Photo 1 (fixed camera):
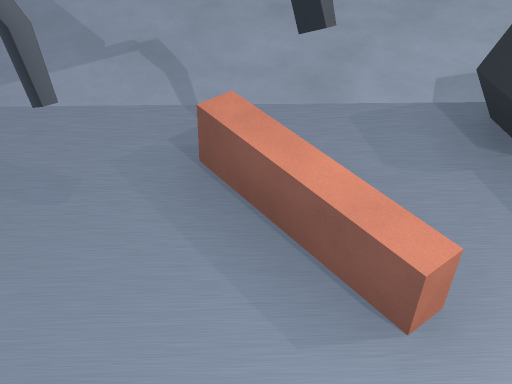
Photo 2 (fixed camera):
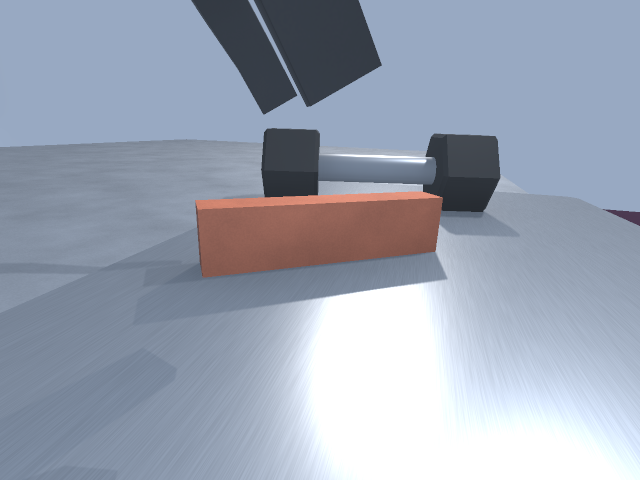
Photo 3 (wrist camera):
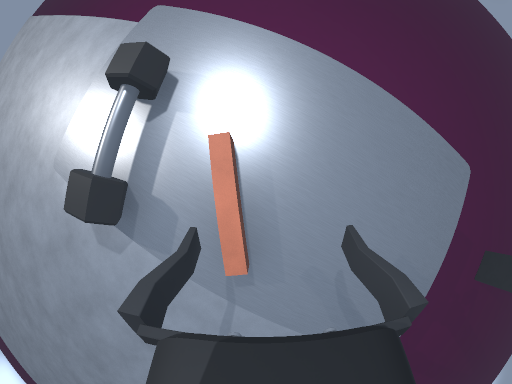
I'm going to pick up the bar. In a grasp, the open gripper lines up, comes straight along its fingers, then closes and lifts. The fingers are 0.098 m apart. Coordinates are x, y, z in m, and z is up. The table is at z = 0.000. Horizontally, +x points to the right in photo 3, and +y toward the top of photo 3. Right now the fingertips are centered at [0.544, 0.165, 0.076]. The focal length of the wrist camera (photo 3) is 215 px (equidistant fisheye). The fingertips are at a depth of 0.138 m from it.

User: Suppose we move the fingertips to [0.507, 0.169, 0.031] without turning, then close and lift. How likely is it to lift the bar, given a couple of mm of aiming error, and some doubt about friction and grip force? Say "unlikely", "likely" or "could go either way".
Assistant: likely

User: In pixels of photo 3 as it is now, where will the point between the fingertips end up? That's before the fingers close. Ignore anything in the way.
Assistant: [226, 225]

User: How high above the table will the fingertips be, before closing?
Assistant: 0.031 m

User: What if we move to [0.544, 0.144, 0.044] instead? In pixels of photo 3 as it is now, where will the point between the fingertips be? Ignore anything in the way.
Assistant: [270, 257]

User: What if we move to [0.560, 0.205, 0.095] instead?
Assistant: [301, 174]

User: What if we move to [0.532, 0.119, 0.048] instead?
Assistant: [254, 287]

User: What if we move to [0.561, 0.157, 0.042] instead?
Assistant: [290, 240]
